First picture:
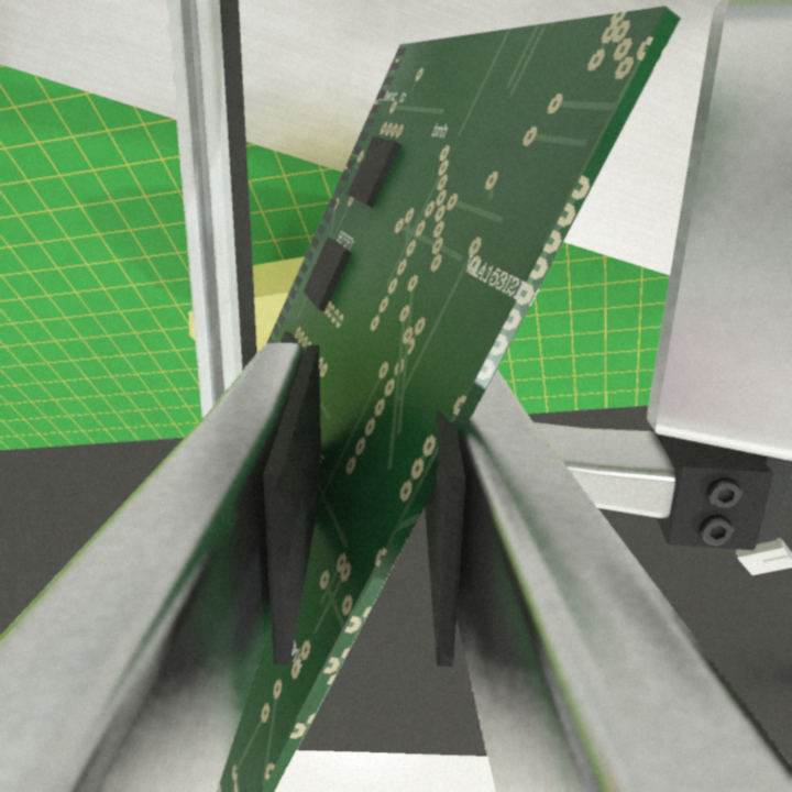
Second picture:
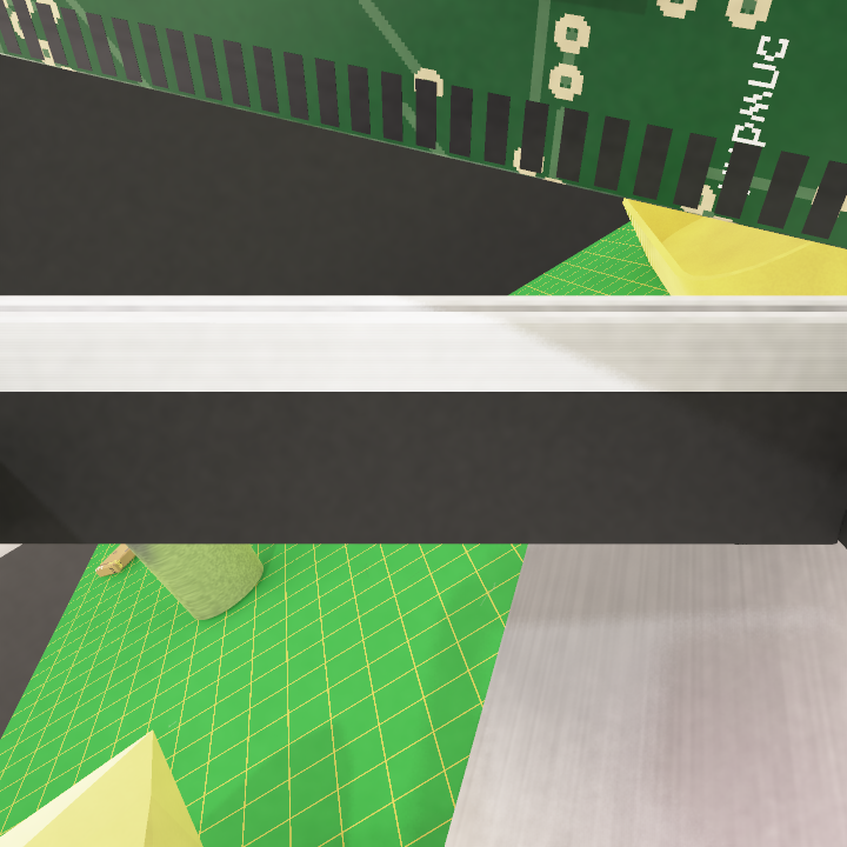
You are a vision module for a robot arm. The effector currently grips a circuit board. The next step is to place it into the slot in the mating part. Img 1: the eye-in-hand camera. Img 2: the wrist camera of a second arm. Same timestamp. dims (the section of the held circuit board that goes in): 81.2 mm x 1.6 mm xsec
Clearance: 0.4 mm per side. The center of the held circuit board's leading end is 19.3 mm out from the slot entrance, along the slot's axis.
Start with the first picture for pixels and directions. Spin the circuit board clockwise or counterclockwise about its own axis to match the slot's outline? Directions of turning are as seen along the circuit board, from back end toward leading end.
counterclockwise
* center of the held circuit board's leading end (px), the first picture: [285, 312]
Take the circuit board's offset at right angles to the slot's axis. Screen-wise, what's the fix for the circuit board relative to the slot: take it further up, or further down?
Take it further up on the screen.
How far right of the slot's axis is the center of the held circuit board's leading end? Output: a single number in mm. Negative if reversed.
15.4
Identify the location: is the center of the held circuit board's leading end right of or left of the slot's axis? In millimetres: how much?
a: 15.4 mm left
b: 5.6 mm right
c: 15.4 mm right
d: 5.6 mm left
c
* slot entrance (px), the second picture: [407, 305]
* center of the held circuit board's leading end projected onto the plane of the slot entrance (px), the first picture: [300, 281]
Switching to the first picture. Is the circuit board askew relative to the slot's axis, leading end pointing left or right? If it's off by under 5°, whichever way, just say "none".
left
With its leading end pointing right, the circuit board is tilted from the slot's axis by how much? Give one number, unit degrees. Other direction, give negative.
-18.1
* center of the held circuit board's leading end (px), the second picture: [178, 90]
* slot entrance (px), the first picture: [202, 198]
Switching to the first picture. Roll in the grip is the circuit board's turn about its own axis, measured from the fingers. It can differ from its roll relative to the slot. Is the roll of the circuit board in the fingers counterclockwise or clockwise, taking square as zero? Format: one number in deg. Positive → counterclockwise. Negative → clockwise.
-26.0
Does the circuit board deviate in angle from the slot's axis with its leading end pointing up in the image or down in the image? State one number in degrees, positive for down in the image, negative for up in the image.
-0.3
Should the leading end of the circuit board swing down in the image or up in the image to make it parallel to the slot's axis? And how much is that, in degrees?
down, 0.3°
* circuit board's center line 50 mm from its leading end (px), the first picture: [387, 461]
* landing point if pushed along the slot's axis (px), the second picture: [215, 375]
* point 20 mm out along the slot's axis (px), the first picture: [169, 217]
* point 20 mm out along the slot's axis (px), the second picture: [405, 63]
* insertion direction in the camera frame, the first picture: [0.00, -0.38, 0.92]
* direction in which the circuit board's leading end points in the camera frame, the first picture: [-0.31, -0.37, 0.88]
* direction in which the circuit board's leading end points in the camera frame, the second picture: [0.00, 0.70, 0.71]
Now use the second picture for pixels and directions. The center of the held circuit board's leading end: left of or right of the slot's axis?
left
